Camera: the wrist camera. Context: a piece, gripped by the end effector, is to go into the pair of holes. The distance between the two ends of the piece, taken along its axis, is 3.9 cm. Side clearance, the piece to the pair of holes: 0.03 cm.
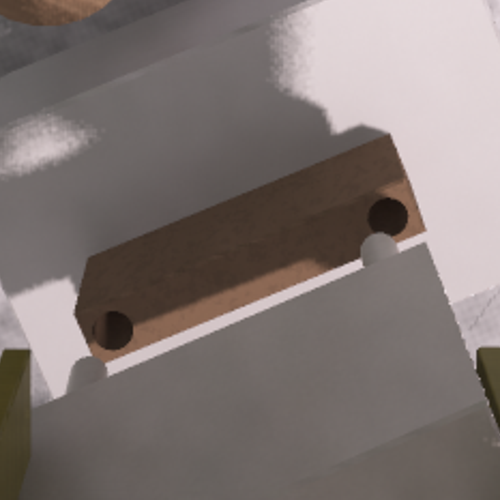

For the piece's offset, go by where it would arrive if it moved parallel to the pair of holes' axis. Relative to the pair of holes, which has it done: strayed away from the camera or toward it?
away

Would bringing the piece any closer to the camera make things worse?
No

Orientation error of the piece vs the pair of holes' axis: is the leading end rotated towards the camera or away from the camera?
Away

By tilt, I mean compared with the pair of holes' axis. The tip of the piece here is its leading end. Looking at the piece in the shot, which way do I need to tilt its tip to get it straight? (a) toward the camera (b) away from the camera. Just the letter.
a

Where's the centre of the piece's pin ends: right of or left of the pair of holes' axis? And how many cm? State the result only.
Left, 0.23 cm

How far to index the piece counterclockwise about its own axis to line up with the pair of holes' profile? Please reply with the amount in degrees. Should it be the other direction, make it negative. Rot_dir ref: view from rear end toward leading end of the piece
0.7

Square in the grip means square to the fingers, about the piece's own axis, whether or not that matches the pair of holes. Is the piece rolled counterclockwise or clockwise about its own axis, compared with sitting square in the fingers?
Counterclockwise
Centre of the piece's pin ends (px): (235, 310)
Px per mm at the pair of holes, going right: 6.8
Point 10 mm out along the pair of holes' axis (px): (251, 323)

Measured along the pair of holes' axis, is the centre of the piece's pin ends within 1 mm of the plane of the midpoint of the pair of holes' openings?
No
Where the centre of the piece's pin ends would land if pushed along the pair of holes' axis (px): (235, 282)
